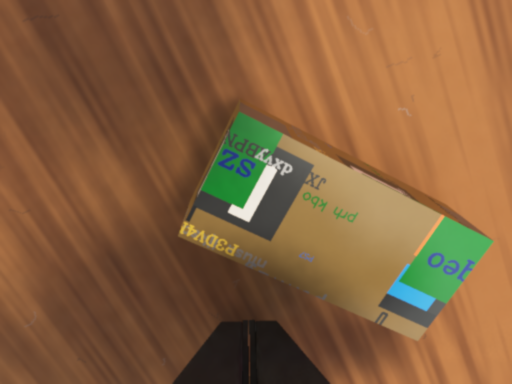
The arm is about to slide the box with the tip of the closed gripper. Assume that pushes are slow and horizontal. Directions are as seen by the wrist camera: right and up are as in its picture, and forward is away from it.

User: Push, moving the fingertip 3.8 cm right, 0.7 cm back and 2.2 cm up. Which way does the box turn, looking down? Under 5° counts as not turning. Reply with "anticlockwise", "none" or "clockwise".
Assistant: anticlockwise

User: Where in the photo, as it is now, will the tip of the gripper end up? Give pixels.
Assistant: [390, 259]
